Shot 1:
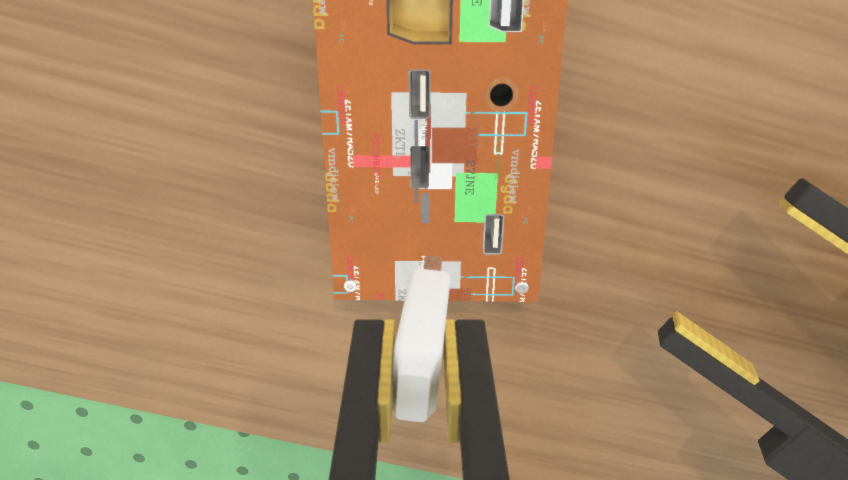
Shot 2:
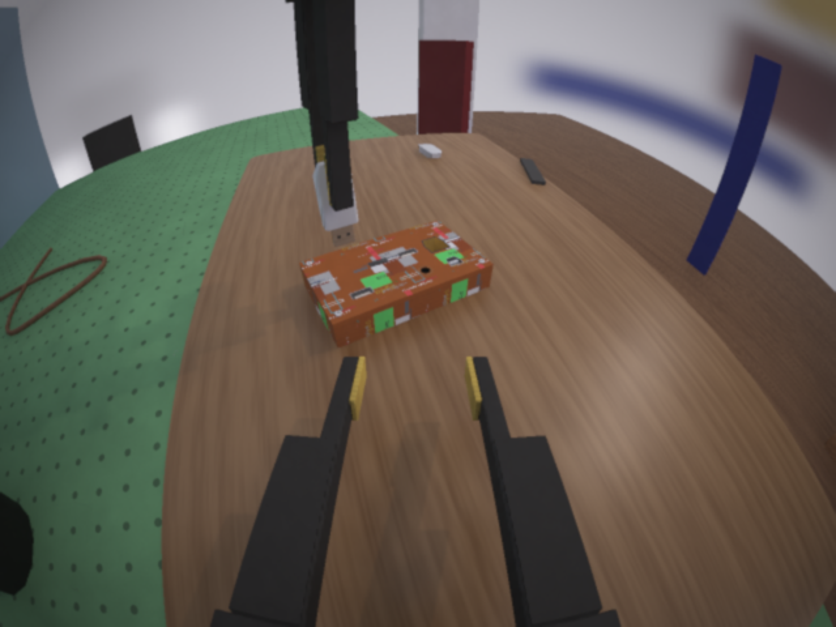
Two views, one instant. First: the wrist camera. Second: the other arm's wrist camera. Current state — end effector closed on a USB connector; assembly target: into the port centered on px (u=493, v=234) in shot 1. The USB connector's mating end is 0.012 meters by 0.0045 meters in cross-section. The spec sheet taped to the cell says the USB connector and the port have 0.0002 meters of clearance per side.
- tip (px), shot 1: (432, 275)
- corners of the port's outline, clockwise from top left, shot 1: (486, 215), (502, 215), (500, 253), (484, 253)
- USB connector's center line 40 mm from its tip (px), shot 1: (416, 374)
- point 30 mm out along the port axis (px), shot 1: (502, 286)
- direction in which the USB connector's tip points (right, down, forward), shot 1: [0.10, -0.48, 0.87]
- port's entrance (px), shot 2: (361, 293)
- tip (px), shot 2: (344, 243)
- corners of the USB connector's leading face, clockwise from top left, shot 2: (333, 244), (353, 238), (355, 241), (335, 247)
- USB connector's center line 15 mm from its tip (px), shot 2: (339, 218)
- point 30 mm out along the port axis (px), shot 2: (356, 247)
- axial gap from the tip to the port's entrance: 23.5 mm
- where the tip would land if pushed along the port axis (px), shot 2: (348, 276)
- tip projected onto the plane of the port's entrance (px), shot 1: (432, 235)
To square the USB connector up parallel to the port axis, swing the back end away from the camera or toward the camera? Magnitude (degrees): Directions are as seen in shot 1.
toward, 1 degree
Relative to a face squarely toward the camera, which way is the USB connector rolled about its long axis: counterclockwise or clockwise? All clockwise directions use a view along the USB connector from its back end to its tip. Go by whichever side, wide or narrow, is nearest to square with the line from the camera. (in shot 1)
counterclockwise
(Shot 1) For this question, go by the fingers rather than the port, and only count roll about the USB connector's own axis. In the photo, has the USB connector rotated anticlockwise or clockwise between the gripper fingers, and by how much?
It has rotated 4° clockwise between the fingers.
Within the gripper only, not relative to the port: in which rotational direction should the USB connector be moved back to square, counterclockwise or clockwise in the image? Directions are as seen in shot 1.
Counterclockwise
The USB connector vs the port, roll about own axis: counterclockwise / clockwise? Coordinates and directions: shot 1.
clockwise
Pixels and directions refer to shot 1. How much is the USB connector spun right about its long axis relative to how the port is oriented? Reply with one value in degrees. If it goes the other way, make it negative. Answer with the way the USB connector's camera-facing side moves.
4
